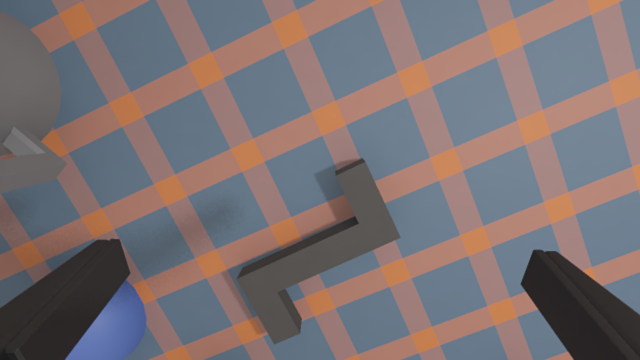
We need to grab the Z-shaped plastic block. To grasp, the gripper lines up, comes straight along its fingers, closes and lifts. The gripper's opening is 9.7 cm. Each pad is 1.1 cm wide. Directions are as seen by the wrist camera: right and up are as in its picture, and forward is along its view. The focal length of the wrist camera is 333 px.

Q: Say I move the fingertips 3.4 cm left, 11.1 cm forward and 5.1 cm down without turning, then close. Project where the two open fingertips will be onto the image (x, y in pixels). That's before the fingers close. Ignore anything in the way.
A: [179, 300] and [346, 305]

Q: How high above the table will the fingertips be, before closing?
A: 1.8 cm

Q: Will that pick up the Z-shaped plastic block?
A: No
